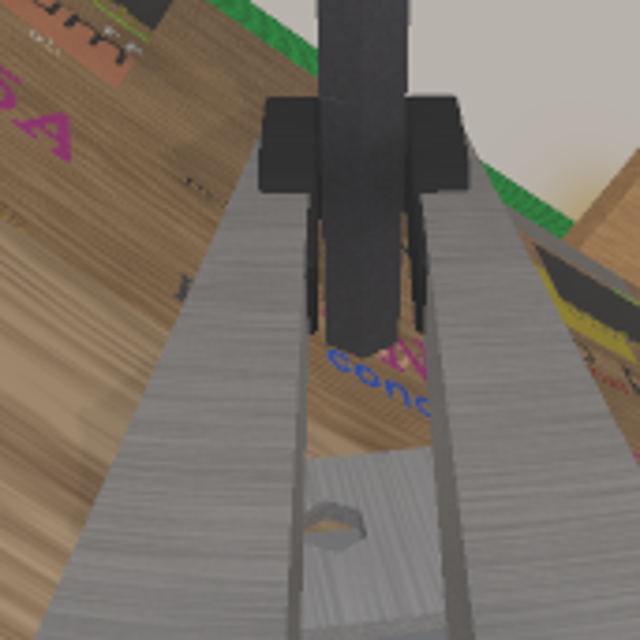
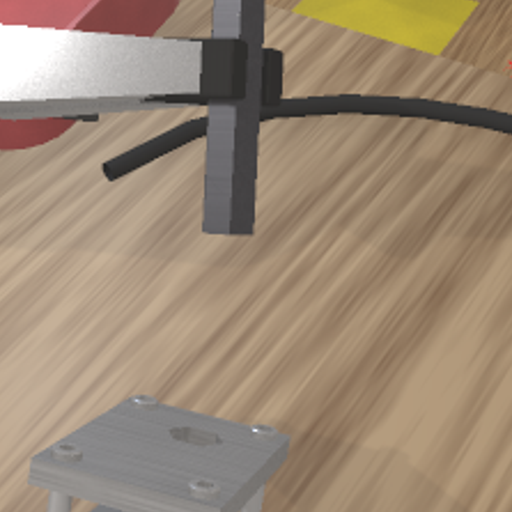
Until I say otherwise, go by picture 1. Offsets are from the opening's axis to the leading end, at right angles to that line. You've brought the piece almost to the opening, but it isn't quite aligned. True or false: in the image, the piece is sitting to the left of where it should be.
False
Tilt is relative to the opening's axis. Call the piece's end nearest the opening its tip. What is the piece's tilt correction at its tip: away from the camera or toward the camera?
The tip needs 8° toward the camera.
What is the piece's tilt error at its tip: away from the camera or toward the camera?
The tip is off by 8° away from the camera.
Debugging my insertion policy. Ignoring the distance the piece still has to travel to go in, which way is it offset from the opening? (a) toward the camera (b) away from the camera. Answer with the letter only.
b
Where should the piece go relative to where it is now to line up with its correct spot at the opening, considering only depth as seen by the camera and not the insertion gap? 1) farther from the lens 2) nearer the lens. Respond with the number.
2
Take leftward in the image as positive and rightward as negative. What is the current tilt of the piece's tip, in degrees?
-2°
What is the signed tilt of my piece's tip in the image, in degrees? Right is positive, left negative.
2°
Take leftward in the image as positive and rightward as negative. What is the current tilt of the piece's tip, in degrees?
-2°
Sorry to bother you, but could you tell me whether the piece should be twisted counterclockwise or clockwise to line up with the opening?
Counterclockwise
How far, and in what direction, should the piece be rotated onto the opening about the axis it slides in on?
10 degrees counterclockwise
